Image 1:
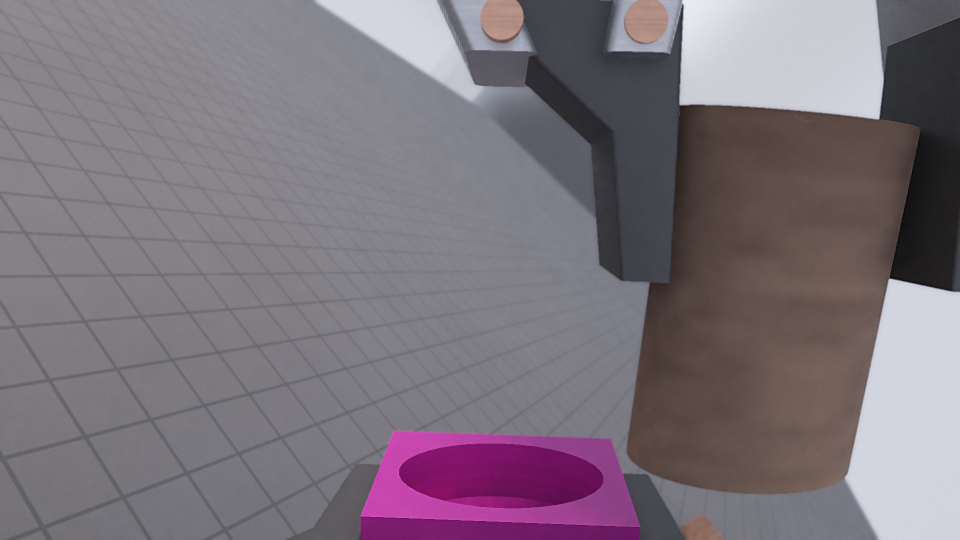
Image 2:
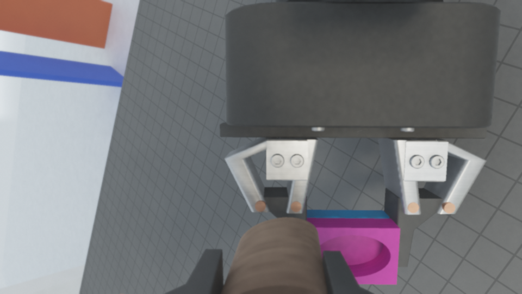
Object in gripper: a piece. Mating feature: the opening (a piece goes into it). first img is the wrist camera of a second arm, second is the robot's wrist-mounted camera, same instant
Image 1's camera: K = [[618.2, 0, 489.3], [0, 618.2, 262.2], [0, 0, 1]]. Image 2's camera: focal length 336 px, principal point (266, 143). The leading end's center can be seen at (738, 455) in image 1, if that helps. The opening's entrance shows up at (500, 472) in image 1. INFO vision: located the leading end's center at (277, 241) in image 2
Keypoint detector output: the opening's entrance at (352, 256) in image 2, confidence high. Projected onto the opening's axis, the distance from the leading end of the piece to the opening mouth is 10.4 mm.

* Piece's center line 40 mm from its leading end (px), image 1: (790, 157)
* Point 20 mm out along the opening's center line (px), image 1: (504, 352)
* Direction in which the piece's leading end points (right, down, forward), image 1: [-0.09, 0.98, 0.18]
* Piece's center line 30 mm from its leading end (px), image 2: (273, 286)
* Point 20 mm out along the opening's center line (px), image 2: (365, 282)
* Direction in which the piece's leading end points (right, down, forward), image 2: [0.08, -0.17, 0.98]
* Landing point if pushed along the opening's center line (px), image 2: (277, 230)
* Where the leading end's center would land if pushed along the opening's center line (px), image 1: (730, 524)

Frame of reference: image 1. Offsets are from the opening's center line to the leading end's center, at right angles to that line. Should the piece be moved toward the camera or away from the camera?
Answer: away from the camera

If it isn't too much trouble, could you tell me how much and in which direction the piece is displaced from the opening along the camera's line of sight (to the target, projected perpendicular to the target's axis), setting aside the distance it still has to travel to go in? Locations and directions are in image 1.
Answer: 5.0 mm toward the camera

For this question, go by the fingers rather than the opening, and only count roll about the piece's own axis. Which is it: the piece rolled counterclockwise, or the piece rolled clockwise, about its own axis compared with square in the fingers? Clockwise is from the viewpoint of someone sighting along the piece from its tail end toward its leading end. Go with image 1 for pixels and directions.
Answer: Counterclockwise

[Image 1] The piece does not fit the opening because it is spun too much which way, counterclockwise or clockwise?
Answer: counterclockwise

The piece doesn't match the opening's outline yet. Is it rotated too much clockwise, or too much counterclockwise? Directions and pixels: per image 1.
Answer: It's rotated too much counterclockwise.

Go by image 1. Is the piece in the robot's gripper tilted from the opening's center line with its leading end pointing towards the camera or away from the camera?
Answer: Towards

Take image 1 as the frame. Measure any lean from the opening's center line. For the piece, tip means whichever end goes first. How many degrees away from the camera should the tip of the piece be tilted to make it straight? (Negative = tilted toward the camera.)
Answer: 2°

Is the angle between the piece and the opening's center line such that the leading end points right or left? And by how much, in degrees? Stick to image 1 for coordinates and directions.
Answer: Left, 4°

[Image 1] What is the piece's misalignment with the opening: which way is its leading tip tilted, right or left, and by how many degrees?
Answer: Left, 4 degrees
